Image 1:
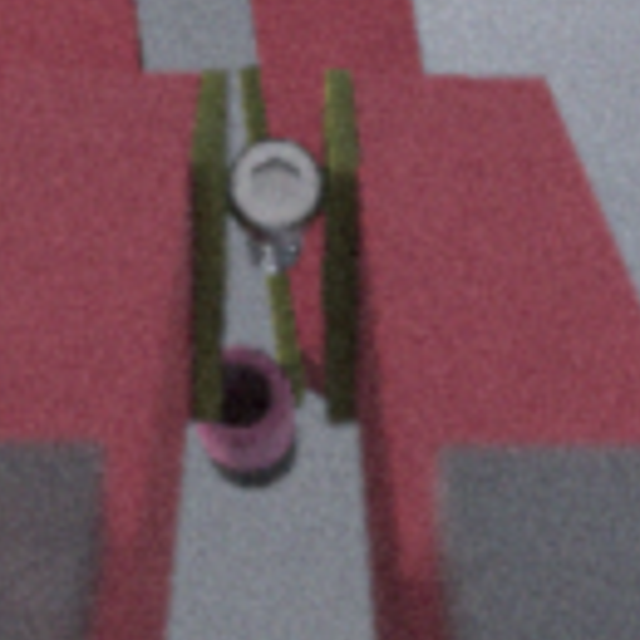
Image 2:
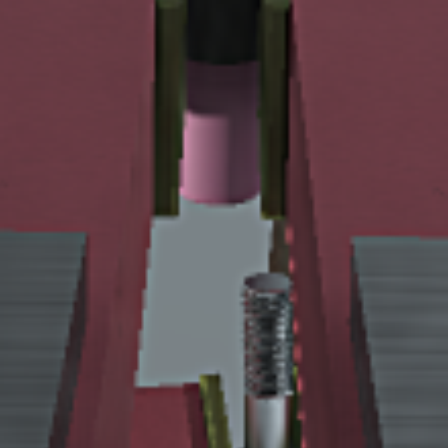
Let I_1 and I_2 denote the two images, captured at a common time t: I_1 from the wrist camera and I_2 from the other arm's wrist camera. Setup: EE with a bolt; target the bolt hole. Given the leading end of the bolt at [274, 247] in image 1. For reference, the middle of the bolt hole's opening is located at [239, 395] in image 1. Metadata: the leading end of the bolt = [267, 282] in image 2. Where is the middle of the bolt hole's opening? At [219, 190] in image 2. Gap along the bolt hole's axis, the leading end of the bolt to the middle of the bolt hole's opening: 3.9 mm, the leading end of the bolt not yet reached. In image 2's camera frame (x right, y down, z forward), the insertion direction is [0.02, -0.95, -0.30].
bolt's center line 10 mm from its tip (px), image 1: [275, 216]
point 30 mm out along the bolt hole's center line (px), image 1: [216, 312]
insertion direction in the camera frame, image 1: [0.01, 0.24, 0.97]
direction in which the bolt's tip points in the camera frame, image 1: [-0.03, 0.22, 0.97]
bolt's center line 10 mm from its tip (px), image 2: [268, 396]
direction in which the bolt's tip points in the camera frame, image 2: [-0.01, -0.95, -0.32]
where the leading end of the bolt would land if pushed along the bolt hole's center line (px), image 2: [268, 236]
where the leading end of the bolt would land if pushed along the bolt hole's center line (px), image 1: [276, 259]

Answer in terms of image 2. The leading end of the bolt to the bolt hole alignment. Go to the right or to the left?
left

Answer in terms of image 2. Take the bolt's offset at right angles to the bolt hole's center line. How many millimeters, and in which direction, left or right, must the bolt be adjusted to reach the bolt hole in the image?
4 mm, left

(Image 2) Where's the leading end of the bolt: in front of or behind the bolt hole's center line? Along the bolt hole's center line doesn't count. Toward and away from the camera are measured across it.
in front

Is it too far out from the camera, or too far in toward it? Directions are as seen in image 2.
Too far in toward the camera, 9 mm.

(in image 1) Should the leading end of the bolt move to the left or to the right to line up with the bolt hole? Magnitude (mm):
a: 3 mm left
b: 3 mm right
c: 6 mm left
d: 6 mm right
a

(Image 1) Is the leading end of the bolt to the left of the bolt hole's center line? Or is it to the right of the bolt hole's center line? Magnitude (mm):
3 mm right
